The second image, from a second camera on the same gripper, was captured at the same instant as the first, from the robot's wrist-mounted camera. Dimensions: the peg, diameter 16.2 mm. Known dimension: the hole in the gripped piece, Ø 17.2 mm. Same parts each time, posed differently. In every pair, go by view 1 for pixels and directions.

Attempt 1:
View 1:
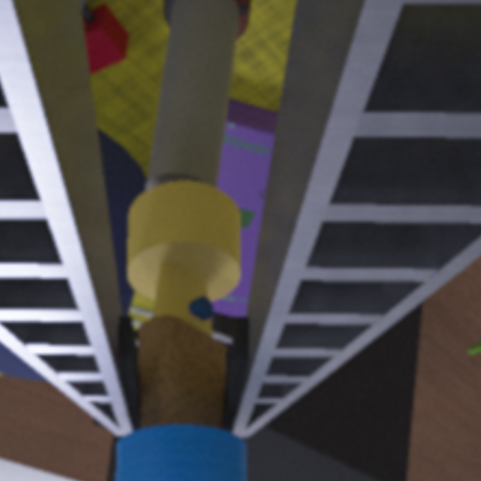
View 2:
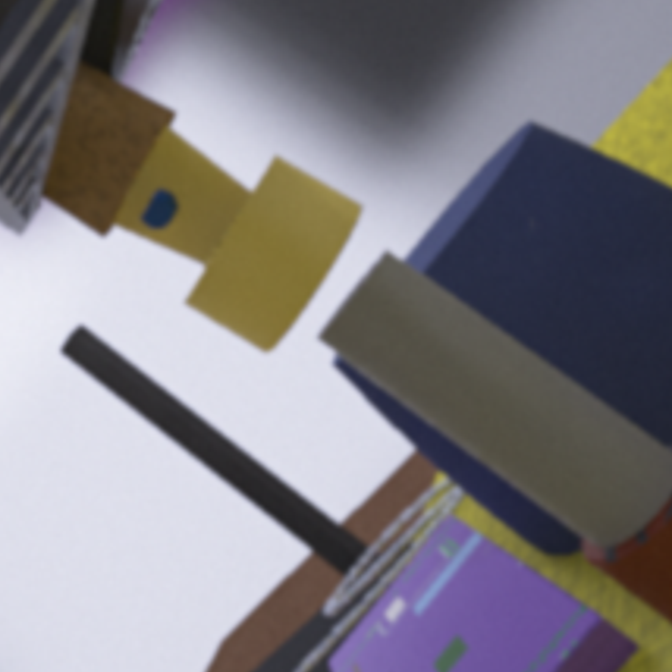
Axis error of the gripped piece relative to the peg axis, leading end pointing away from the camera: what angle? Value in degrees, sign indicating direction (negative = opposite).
4
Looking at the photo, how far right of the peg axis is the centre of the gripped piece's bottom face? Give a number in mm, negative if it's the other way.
1.7

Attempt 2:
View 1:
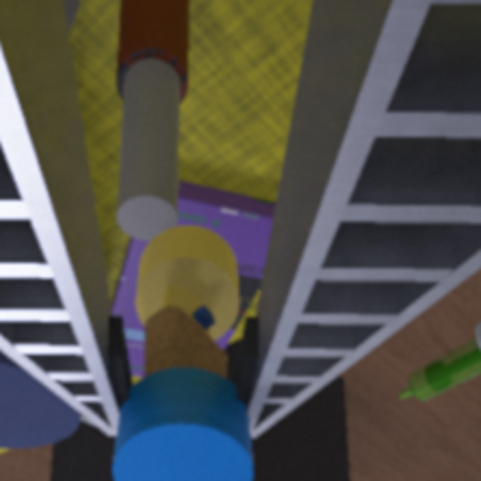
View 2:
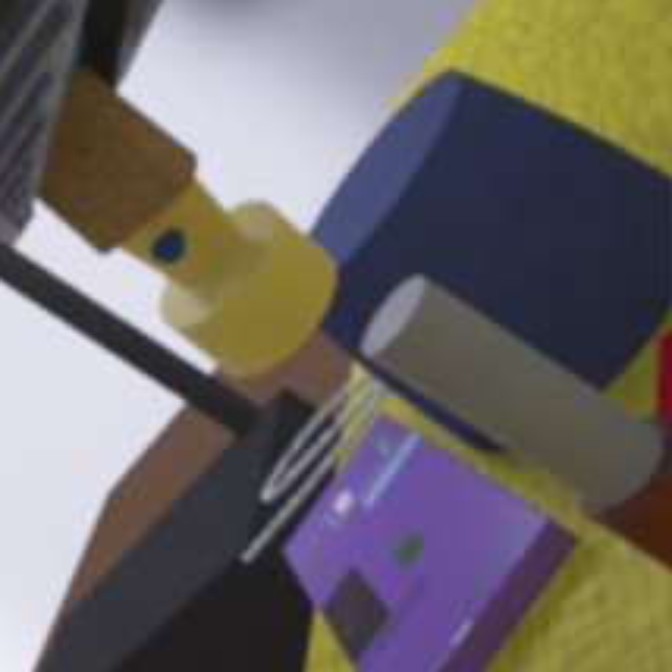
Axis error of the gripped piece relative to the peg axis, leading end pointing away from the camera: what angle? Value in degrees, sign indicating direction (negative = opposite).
19
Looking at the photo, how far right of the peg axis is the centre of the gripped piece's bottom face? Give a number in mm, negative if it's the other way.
11.1

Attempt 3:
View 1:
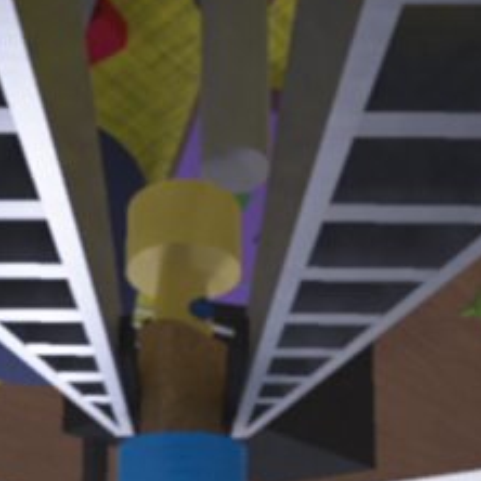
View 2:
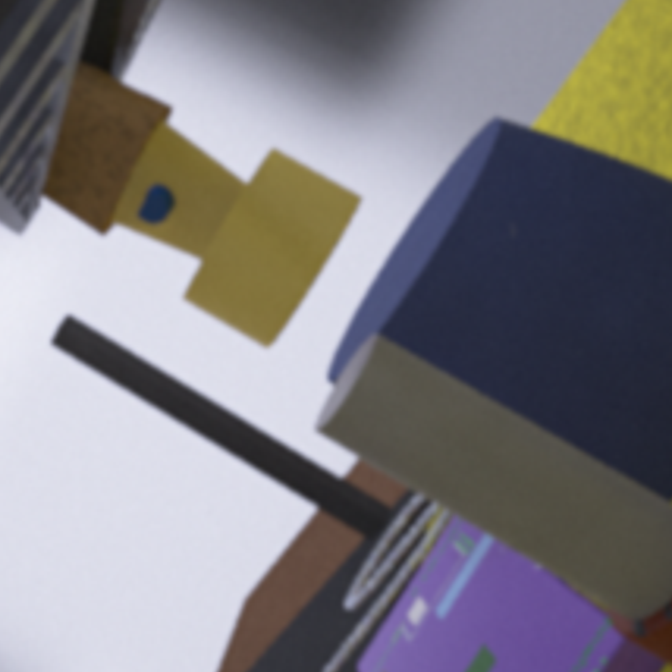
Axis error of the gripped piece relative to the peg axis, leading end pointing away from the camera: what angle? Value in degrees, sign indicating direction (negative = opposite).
0
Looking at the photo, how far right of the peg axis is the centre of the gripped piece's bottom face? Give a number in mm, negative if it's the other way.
-11.3

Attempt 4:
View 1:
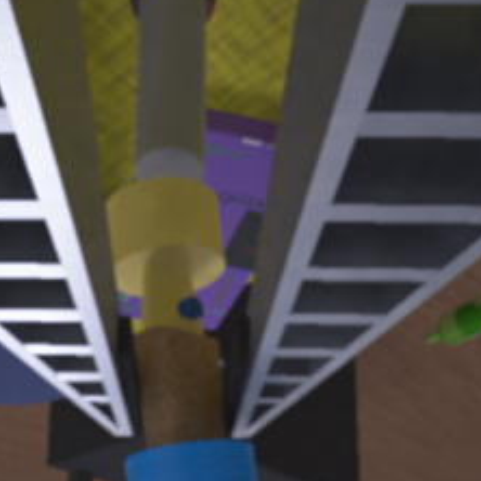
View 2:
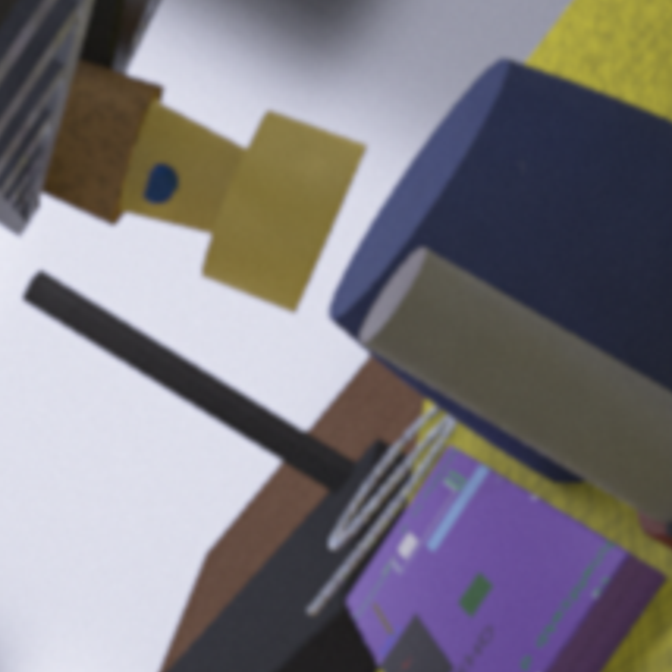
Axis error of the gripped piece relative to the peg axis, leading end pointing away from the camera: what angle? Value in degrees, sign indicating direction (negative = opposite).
-8
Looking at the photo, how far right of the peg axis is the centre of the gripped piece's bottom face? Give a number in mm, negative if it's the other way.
-2.2

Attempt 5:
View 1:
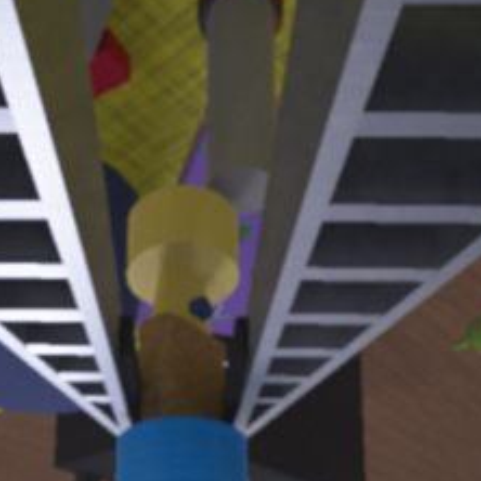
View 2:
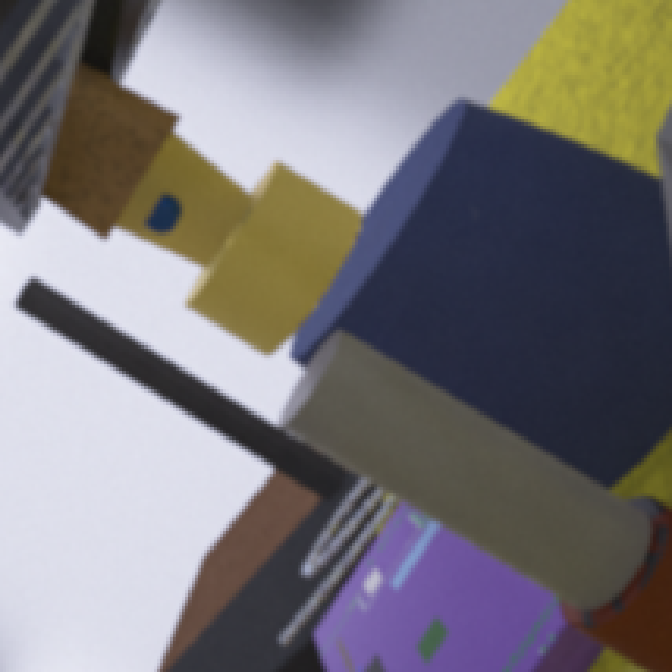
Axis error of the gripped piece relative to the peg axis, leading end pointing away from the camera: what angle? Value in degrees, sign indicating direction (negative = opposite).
3
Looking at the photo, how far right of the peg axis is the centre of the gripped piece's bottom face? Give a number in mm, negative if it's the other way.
-13.4

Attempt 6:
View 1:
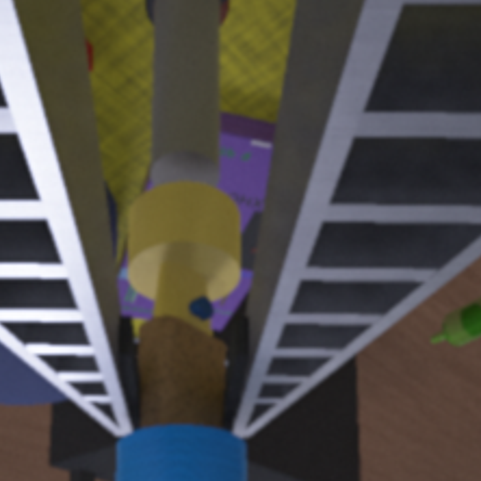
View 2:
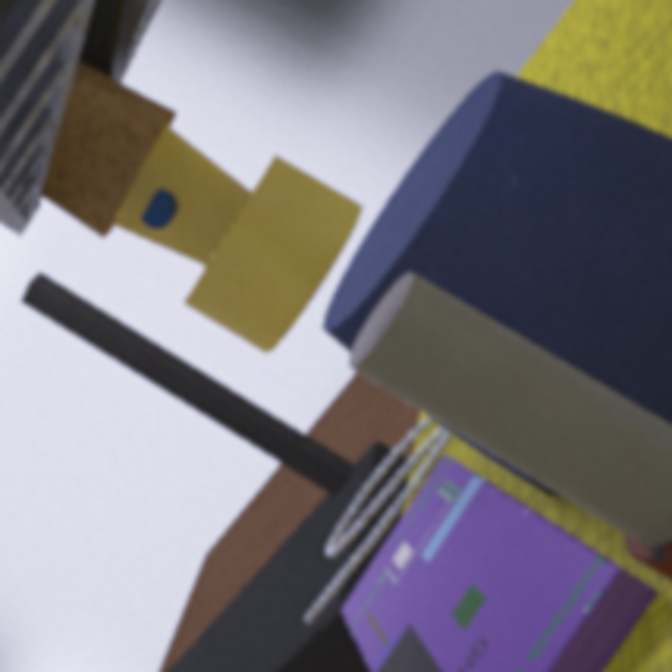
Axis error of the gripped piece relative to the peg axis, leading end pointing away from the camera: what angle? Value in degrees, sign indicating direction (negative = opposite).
0
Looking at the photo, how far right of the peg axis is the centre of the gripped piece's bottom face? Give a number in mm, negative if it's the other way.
0.0
